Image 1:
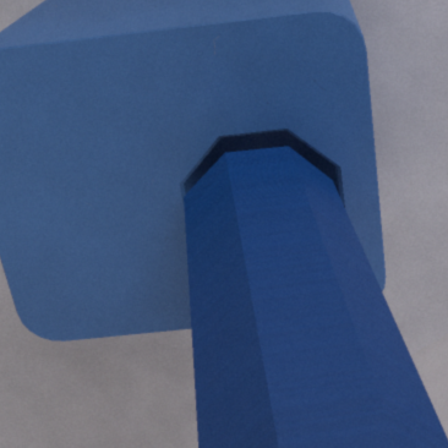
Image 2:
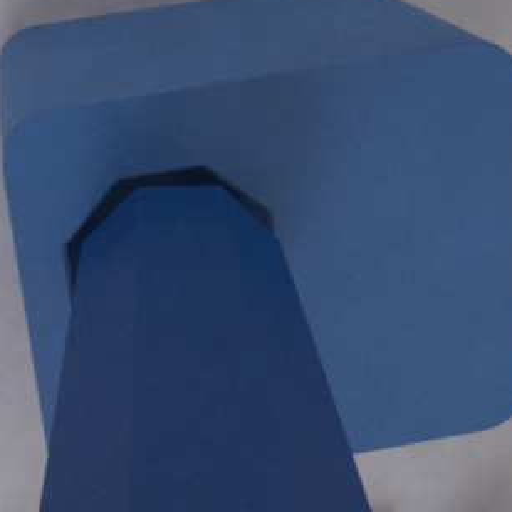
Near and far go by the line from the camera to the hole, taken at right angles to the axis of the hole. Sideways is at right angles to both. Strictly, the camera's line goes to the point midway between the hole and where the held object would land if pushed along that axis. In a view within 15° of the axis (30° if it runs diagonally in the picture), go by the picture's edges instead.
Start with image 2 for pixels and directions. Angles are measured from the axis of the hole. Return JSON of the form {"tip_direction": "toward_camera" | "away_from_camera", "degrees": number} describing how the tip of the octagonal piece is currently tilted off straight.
{"tip_direction": "away_from_camera", "degrees": 6}
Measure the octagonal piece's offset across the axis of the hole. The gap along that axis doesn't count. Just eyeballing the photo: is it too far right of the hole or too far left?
It's too far right.
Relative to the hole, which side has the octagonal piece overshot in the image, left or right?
Right
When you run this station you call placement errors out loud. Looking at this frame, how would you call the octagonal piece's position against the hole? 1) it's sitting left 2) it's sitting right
2
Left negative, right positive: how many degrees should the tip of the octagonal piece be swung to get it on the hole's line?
-8°
